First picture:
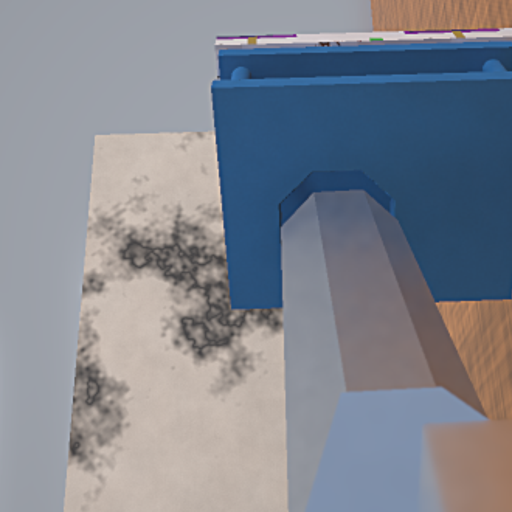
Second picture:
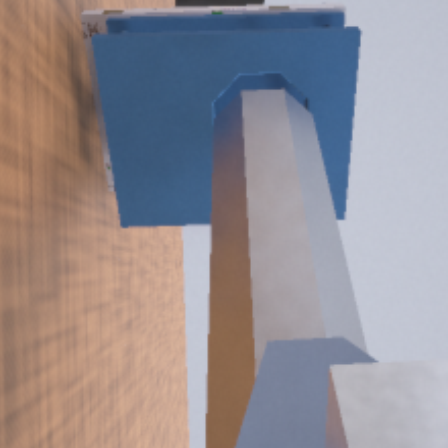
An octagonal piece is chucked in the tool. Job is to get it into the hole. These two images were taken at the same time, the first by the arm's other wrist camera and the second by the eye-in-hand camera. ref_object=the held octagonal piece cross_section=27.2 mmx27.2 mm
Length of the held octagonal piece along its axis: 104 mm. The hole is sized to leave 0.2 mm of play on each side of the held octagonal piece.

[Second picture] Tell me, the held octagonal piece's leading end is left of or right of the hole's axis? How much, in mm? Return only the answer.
0.0 mm
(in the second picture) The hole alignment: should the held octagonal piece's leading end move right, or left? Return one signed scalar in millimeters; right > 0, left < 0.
0.0
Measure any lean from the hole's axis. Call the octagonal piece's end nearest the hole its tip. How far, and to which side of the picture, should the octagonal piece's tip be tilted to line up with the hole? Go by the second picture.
2° to the left
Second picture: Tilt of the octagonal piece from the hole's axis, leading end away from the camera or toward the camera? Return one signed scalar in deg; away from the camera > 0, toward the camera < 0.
-9
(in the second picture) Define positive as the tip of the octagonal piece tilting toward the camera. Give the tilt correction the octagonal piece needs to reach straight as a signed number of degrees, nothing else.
-9
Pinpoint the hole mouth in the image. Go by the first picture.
(337, 223)
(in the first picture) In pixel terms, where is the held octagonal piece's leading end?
(340, 246)
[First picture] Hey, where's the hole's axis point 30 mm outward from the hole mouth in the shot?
(346, 291)
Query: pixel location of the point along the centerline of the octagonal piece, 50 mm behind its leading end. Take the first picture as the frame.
(363, 351)
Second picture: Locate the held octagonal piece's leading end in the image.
(263, 134)
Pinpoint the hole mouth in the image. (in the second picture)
(260, 120)
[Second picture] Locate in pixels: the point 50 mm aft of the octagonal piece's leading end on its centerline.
(275, 255)
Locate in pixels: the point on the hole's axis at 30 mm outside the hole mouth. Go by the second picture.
(267, 161)
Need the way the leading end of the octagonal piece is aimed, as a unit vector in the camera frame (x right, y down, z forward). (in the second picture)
[-0.03, -0.67, 0.74]
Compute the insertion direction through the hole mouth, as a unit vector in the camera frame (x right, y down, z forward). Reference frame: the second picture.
[-0.04, -0.53, 0.85]
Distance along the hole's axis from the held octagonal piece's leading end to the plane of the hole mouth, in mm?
11.2 mm
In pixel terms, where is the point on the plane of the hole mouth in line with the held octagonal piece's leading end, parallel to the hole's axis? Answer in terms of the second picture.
(260, 120)
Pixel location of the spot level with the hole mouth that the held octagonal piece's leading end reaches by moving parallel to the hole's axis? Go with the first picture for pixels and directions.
(337, 223)
